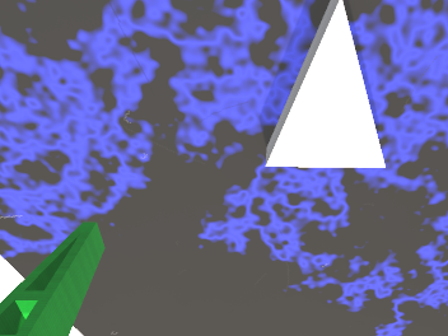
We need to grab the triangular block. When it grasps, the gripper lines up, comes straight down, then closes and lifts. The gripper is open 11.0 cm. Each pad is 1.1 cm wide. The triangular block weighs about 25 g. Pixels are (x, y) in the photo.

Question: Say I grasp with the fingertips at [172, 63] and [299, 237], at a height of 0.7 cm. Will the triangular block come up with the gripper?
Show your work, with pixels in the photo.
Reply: Way in: clear.
Between the pads: nothing. They close 0.5 cm to the side of it.
Answer: No
